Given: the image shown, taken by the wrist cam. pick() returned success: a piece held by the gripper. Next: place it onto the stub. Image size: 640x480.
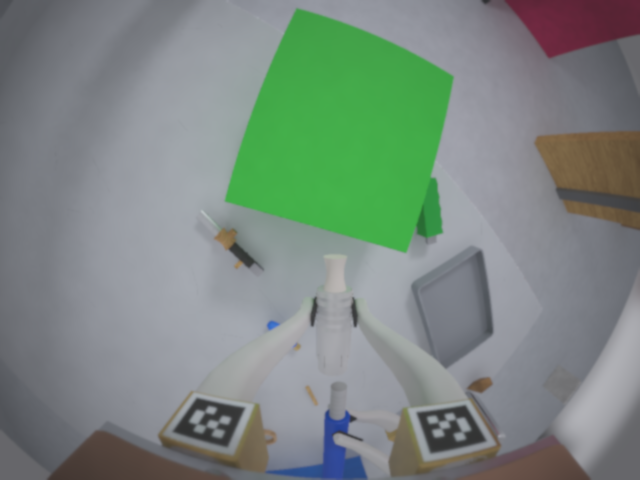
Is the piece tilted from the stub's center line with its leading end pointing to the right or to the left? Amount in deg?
0 degrees
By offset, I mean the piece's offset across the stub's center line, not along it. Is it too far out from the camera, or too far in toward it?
Too far out from the camera, 4 mm.
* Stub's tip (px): (338, 386)
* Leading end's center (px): (332, 368)
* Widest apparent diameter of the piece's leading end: 29 px
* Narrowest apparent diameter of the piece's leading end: 16 px
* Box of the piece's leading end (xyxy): [318, 360, 346, 376]
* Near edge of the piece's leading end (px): (331, 376)
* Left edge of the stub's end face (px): (330, 386)
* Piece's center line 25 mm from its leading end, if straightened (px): (333, 331)
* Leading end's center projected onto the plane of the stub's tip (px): (331, 381)
